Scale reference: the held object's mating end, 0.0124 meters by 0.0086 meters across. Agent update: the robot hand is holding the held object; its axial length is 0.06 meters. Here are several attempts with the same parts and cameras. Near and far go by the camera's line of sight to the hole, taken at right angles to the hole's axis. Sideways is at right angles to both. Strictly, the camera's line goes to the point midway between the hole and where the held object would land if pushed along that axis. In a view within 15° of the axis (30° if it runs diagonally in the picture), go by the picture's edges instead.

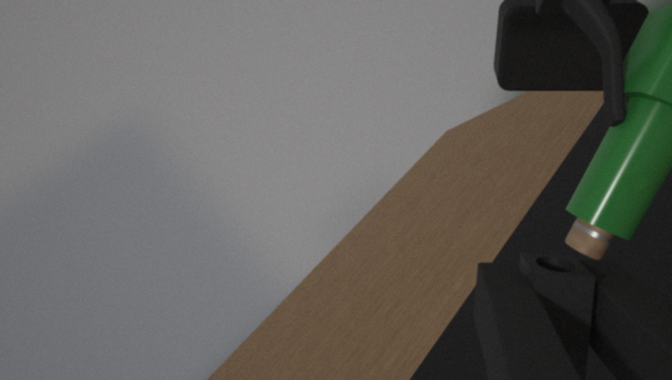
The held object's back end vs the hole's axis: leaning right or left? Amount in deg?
Right, 21°
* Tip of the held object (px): [582, 250]
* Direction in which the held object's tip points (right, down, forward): [-0.39, 0.90, 0.20]
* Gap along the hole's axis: 4 mm

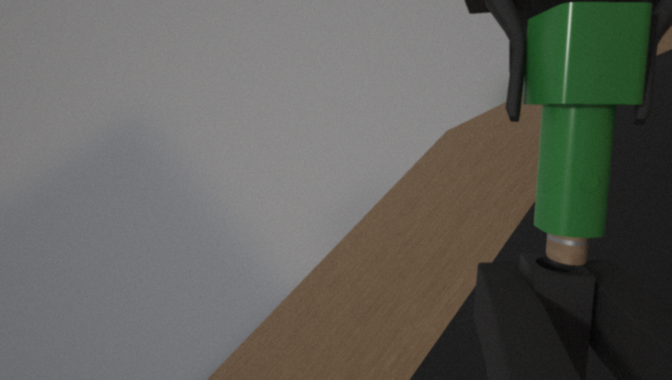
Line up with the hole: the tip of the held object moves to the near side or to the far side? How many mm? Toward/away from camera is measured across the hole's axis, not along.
0 mm
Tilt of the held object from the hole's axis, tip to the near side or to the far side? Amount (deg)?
Near side, 1°
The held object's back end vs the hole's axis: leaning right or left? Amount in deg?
0°
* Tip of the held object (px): [565, 258]
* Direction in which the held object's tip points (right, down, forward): [-0.01, 0.99, 0.14]
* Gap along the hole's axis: 2 mm

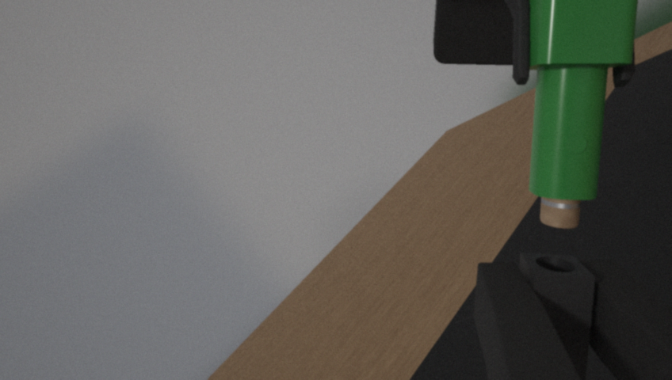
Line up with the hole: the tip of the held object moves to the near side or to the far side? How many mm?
0 mm
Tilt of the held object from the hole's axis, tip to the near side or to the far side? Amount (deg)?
0°
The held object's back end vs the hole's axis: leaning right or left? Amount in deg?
0°
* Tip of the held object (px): [558, 222]
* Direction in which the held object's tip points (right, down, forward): [-0.01, 0.99, 0.16]
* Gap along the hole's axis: 11 mm

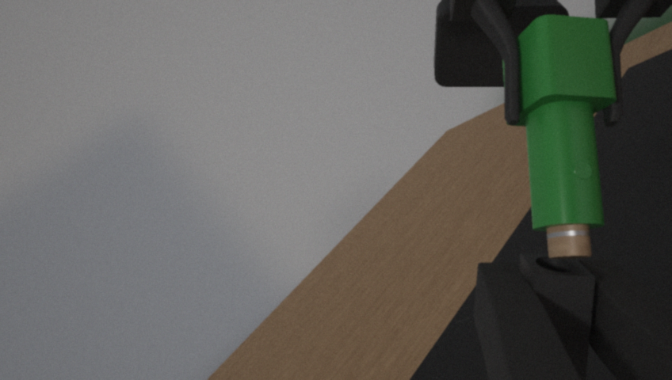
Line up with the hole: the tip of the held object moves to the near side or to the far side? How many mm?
0 mm
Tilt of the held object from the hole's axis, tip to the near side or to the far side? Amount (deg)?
Near side, 20°
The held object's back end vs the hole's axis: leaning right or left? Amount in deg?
Left, 8°
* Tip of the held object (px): [569, 257]
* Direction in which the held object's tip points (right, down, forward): [-0.02, 0.98, -0.21]
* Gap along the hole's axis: 2 mm
